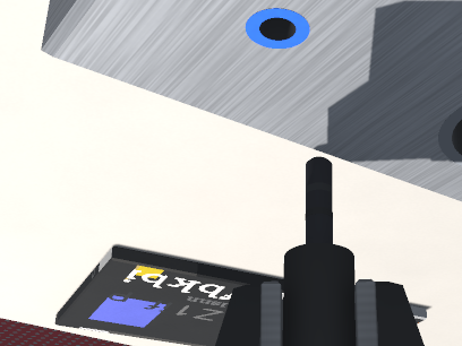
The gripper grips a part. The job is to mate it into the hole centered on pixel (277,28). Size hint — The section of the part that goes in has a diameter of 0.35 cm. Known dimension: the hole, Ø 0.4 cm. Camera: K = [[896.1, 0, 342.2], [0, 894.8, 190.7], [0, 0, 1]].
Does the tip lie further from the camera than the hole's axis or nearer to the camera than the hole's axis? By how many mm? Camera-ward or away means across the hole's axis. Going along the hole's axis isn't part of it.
26.2 mm further
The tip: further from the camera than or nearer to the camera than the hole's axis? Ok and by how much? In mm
26.2 mm further
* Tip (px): (318, 161)
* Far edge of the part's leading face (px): (318, 165)
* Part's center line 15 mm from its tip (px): (319, 264)
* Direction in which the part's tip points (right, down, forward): [-0.02, -0.88, 0.47]
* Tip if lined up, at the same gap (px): (277, 39)
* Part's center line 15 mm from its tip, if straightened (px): (319, 264)
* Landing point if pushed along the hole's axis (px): (318, 152)
